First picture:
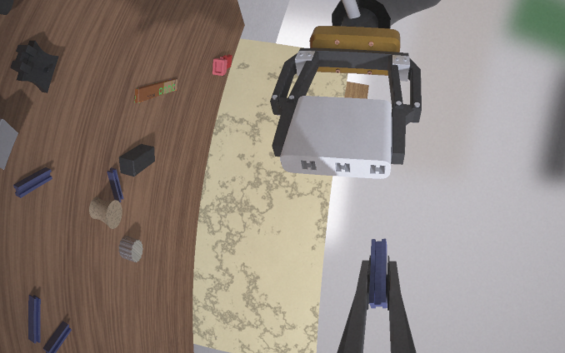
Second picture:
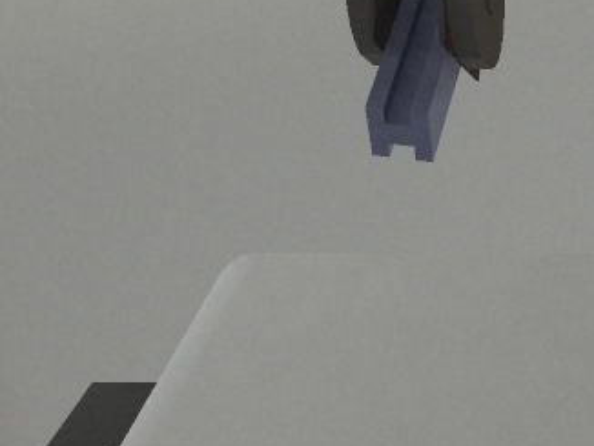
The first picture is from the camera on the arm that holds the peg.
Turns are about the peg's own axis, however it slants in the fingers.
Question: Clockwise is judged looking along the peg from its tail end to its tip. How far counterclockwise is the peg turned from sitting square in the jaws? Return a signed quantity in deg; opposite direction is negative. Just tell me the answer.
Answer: 7
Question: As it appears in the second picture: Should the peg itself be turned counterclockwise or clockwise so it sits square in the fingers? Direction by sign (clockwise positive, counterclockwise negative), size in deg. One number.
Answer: -7
